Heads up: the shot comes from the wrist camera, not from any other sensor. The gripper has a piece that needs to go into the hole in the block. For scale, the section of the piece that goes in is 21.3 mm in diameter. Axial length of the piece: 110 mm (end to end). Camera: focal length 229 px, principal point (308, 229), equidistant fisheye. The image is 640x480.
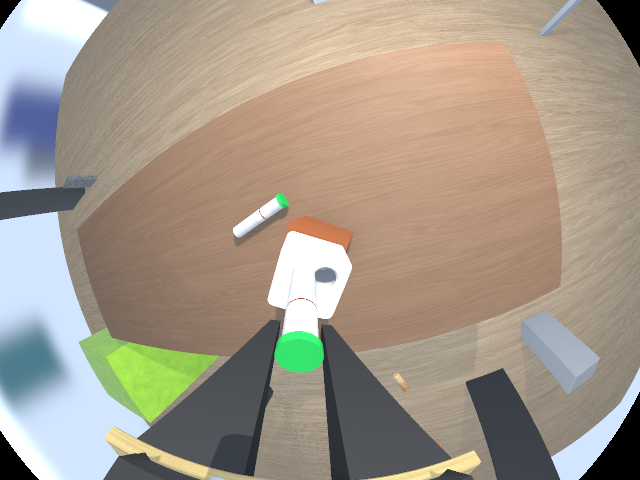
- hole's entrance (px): (325, 279)
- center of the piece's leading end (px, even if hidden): (303, 273)
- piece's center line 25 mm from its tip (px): (302, 285)
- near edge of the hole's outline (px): (324, 268)
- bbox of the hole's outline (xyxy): [313, 268, 336, 289]
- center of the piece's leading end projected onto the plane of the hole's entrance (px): (303, 272)
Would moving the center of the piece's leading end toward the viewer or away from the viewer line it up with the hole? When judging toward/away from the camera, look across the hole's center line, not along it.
away
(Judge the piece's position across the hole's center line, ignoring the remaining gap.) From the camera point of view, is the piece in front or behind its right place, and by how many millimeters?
In front, 8 mm
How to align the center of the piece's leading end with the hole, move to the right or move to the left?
right
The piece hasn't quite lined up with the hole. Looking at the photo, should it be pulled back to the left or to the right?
It should be pulled back to the right.
